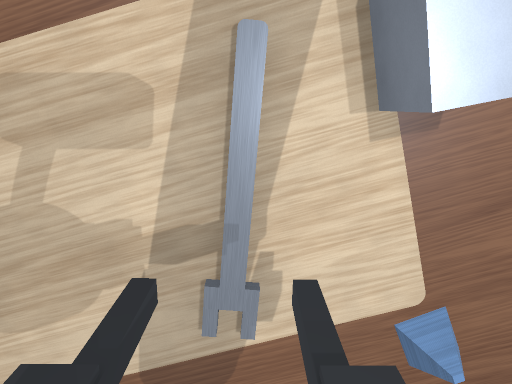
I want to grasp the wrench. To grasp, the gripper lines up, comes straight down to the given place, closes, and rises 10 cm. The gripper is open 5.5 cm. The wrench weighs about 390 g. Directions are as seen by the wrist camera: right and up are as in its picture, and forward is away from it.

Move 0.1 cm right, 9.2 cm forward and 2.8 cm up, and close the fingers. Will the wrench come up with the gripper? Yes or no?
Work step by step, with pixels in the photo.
Open fingertips: [199, 208] and [278, 209]
Their height above the table: 0.7 cm
Way in: clear.
The fingers overlap it by 0.4 cm from their tips.
Width at the pads: 1.8 cm
Once gripped, the pads press on it head-on.
Weight: about 390 g
Center of mass: [238, 210], 0.2 cm horizontally from the middle of where it's gripped
The pads can hold that.
Answer: Yes
